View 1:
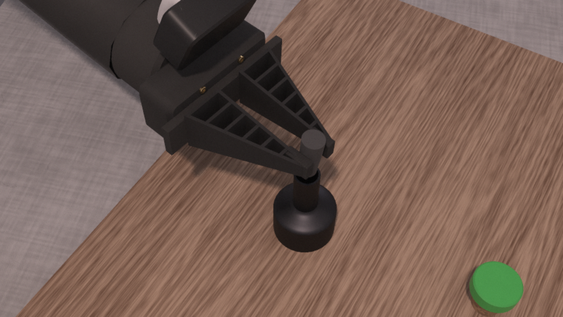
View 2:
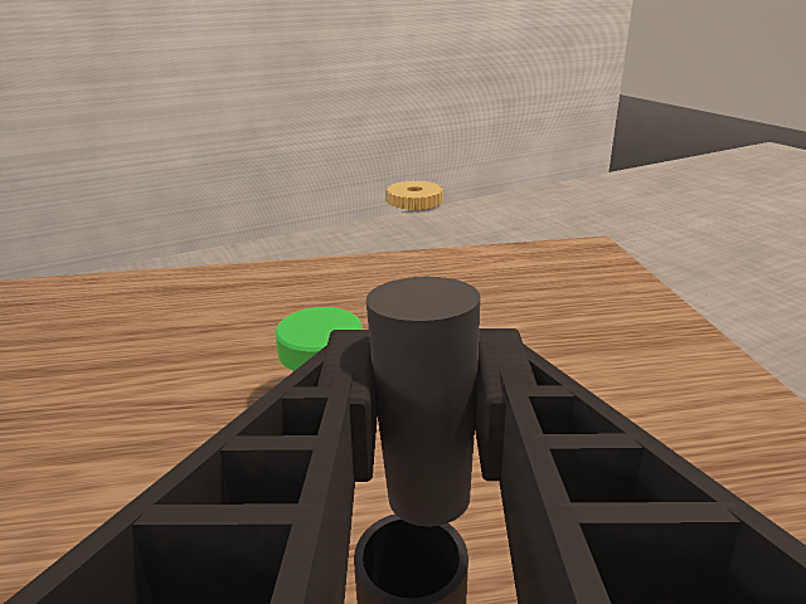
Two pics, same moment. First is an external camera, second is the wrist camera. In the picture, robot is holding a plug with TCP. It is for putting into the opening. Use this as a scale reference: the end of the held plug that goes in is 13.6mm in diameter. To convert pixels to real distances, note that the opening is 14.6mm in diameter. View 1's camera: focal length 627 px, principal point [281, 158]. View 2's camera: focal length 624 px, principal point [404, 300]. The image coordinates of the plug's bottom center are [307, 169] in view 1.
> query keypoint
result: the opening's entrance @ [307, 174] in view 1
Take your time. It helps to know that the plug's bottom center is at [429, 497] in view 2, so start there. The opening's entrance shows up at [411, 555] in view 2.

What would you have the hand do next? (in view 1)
Tilt the plug's rear end 4.8° to the left, pivoting on its bottom. Move the plug 3 mm away from the viewer. Then guide it straight in.
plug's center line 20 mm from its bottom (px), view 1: [311, 150]
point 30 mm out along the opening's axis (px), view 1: [309, 145]
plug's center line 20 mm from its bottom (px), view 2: [425, 377]
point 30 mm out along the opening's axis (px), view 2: [409, 393]
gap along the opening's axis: 10 mm
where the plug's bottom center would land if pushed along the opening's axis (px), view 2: [428, 545]
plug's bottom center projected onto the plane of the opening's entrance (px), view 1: [306, 178]
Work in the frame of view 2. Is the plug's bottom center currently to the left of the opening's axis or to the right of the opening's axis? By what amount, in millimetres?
right, 3 mm
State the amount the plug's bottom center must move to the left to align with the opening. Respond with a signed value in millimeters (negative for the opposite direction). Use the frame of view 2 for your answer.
+3
